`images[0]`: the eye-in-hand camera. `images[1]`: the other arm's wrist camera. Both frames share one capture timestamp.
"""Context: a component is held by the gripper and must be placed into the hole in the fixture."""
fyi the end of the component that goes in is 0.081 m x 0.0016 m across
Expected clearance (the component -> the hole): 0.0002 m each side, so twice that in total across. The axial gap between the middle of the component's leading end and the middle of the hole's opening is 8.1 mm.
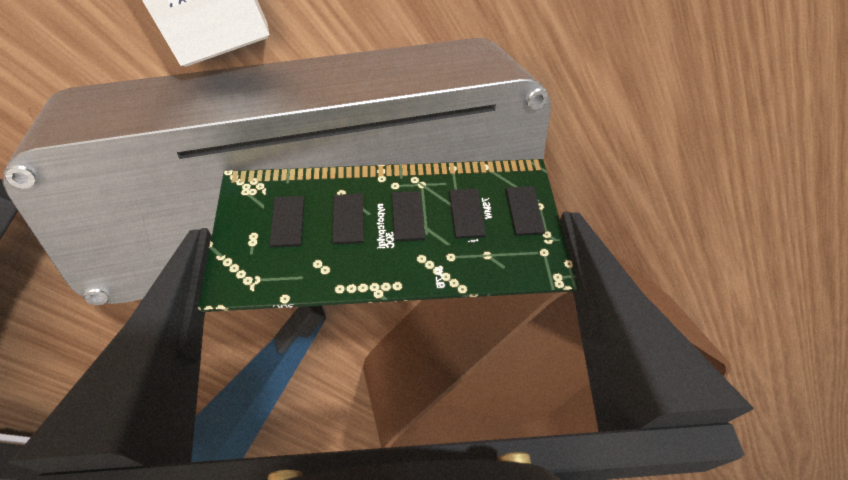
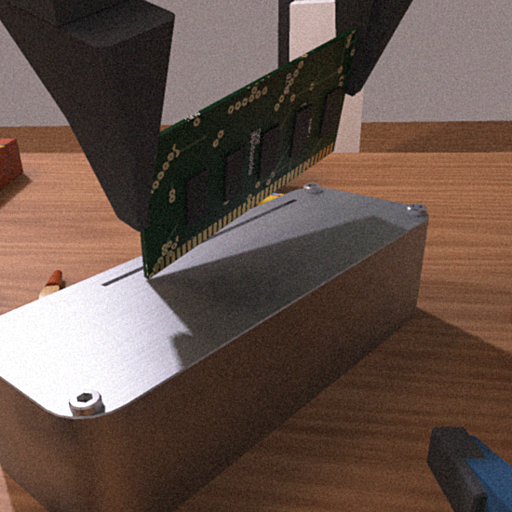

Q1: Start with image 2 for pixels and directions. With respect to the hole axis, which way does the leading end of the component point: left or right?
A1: left

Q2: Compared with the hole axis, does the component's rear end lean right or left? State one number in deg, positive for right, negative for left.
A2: 4

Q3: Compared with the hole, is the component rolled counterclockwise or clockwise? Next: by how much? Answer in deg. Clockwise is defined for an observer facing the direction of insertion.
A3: 0°

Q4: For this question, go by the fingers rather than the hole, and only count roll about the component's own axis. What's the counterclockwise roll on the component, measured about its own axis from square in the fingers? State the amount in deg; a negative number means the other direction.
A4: 0

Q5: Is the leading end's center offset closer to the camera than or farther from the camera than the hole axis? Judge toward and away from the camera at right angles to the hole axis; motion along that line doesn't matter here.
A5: farther

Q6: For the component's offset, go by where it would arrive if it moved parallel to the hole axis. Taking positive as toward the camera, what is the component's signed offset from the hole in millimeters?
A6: -1.0 mm

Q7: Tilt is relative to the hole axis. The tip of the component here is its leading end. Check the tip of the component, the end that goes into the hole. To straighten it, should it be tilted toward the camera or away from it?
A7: Toward the camera

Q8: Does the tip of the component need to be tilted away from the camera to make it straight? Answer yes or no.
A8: no
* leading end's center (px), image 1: [386, 166]
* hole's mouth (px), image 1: [346, 130]
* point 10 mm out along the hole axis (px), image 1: [353, 149]
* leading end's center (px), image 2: [249, 207]
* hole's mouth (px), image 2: [212, 236]
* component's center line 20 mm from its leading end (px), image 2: [254, 146]
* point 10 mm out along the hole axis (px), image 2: [210, 204]
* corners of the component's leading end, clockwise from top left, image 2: [149, 273], [326, 151], [330, 153], [153, 276]
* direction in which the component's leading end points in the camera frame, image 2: [-0.02, 0.64, 0.77]
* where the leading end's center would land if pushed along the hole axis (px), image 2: [249, 233]
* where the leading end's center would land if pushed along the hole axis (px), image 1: [380, 150]

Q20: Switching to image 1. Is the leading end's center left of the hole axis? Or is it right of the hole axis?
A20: right

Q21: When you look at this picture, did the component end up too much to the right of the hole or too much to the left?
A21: right
